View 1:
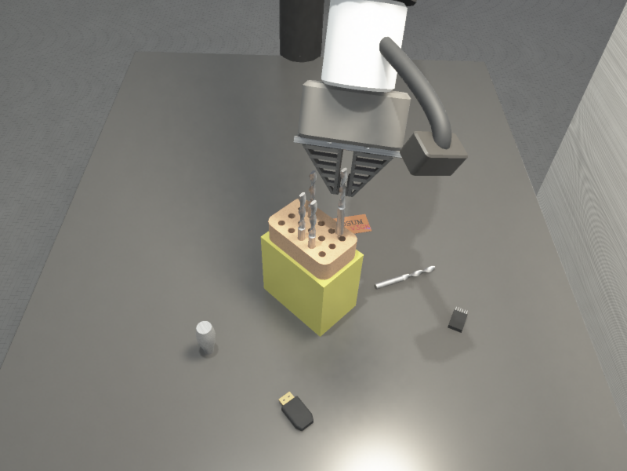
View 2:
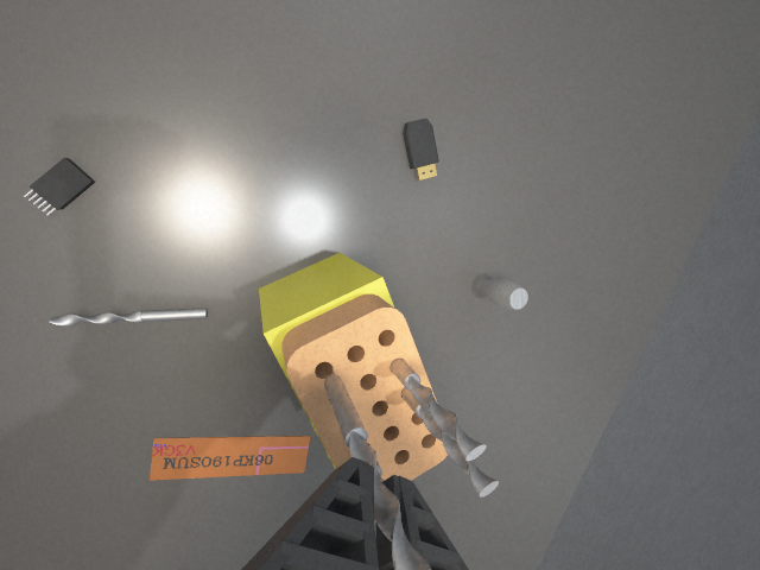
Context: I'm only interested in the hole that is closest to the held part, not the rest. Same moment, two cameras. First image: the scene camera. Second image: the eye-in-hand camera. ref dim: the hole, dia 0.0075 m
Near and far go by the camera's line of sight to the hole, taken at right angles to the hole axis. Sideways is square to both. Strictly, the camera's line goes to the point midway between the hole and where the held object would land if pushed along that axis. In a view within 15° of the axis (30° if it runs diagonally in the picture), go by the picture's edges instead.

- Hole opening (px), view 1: (342, 238)
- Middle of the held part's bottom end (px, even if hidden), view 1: (339, 233)
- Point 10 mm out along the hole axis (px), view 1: (342, 231)
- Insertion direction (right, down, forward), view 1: [-0.03, 0.67, 0.75]
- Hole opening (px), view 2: (324, 370)
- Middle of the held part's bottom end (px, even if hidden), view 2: (332, 381)
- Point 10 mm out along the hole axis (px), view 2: (328, 381)
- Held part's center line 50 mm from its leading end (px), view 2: (370, 470)
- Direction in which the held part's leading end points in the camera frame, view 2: [-0.32, -0.25, 0.91]
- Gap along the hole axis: 6.7 mm
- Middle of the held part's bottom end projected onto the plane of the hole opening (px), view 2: (329, 374)
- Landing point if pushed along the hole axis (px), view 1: (339, 237)
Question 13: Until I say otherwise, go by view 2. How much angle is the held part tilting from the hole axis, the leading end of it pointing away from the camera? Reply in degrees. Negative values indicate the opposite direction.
-2
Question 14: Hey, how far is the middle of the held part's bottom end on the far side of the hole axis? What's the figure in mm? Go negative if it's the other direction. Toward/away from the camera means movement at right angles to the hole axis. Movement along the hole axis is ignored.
2.7
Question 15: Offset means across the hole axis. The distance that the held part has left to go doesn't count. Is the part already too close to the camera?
No
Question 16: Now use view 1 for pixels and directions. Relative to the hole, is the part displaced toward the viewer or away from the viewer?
Away from the viewer
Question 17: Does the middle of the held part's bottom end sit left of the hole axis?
Yes
